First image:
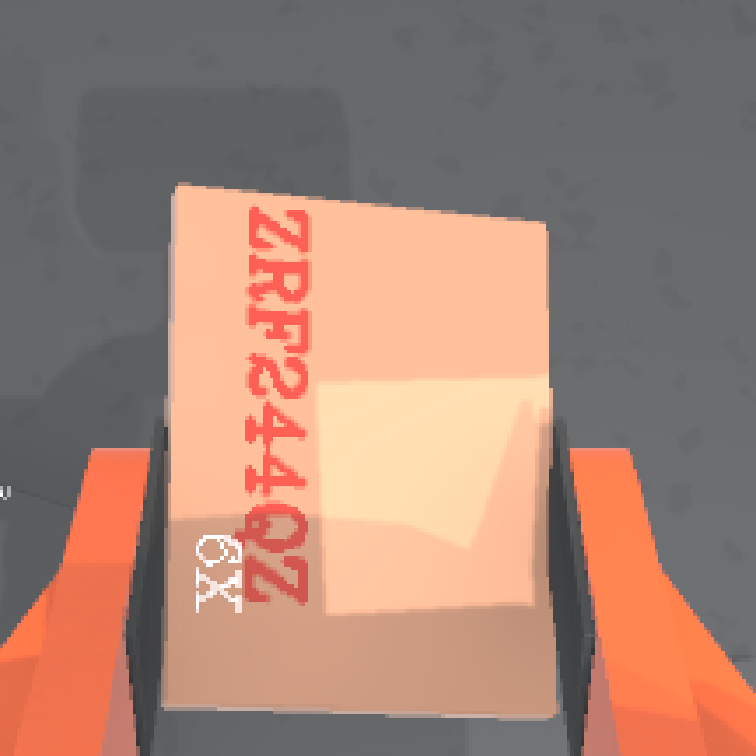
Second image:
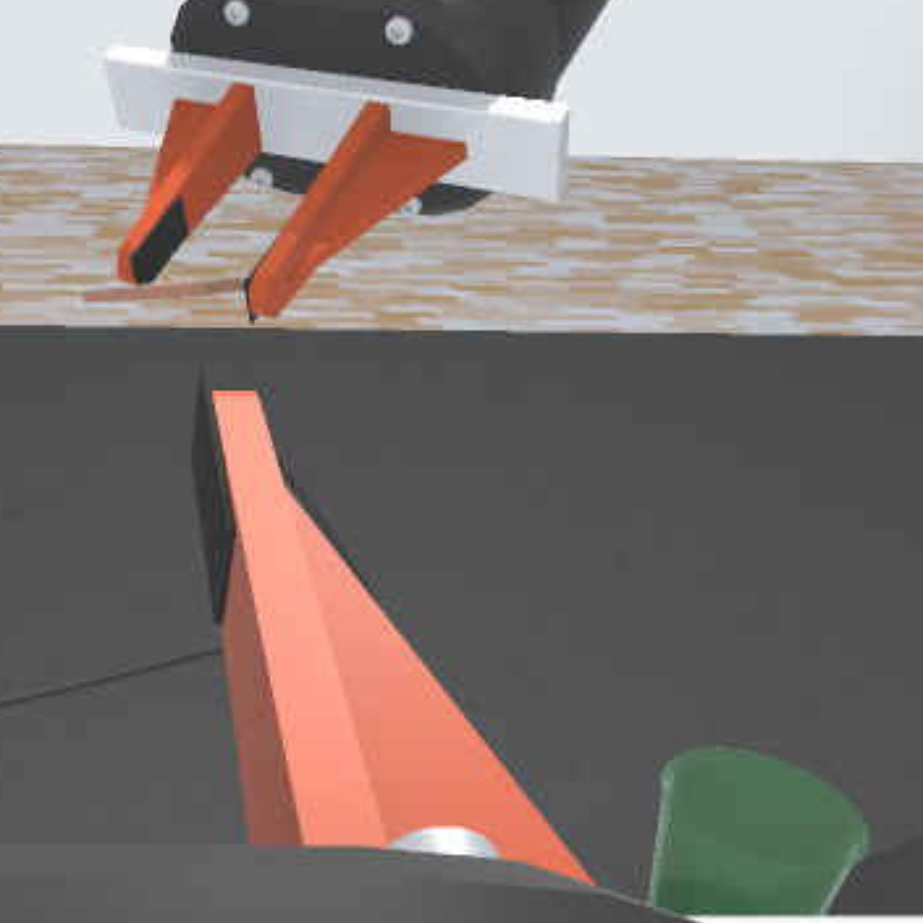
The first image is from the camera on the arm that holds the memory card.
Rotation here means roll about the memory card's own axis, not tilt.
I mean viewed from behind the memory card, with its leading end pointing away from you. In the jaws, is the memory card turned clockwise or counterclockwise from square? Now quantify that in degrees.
15° clockwise
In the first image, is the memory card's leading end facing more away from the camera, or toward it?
Away
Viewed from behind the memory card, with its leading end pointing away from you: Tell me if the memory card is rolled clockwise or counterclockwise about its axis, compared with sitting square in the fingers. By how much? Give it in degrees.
15° clockwise
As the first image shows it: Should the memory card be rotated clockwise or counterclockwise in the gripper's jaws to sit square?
Counterclockwise
